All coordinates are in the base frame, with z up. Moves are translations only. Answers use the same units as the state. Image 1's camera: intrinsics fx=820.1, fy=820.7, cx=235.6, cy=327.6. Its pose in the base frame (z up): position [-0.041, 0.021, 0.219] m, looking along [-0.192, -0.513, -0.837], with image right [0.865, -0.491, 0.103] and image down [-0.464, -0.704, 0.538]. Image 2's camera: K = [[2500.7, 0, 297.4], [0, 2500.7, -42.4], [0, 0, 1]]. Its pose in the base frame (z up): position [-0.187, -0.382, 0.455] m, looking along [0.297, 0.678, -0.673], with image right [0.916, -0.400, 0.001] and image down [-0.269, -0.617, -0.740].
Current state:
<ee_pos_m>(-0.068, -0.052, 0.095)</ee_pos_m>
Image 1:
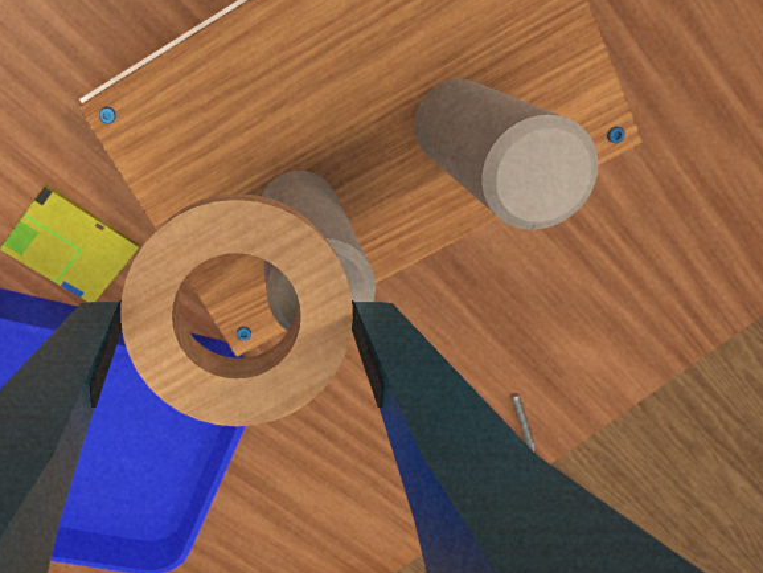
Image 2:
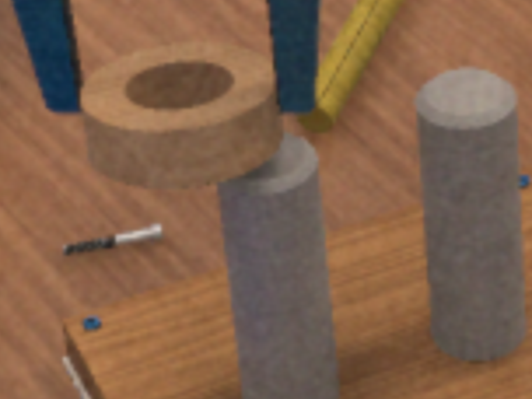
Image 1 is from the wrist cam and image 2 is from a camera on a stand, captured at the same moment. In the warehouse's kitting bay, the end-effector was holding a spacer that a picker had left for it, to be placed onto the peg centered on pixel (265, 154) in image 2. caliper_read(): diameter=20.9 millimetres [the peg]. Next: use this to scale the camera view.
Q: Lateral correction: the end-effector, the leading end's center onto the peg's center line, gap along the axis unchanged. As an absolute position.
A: (-0.054, -0.060, 0.097)
